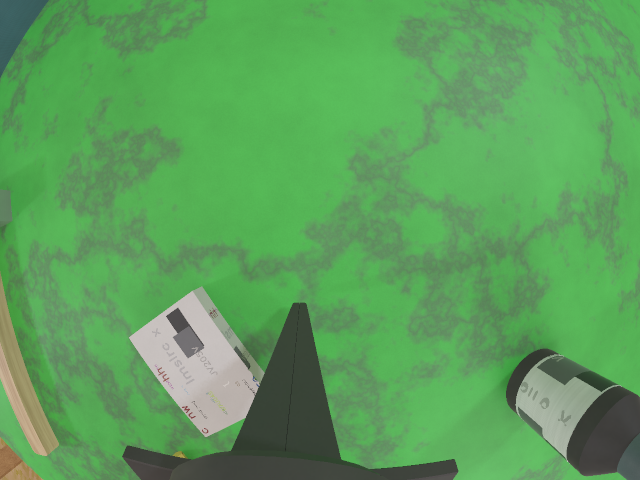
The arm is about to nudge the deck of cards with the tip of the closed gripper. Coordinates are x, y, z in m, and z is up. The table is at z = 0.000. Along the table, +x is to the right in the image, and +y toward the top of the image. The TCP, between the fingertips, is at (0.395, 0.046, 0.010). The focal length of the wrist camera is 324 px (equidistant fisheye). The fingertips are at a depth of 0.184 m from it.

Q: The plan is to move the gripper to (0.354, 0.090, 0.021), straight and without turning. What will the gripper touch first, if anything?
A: Nothing

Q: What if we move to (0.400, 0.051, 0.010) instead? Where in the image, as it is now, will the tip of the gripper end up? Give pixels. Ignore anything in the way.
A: (307, 296)

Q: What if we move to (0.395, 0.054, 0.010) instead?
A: (299, 290)

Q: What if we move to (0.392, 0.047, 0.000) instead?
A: (295, 299)

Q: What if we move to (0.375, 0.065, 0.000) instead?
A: (266, 270)
